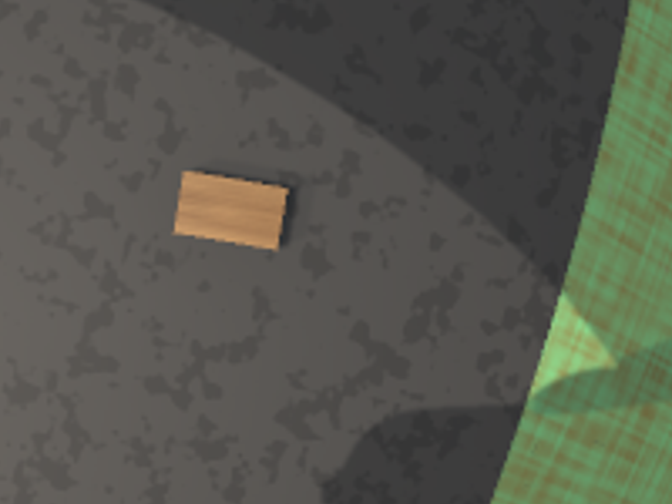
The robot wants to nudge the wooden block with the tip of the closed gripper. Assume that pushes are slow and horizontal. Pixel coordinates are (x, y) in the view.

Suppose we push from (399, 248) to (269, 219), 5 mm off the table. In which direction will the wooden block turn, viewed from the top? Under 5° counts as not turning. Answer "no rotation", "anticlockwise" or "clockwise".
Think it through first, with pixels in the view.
In the view, it goes mostly left.
The center of mass is at (229, 210).
The push's line passes through the center of mass.
Pushing left, through the center of mass, slides it with almost no turn.
Answer: no rotation
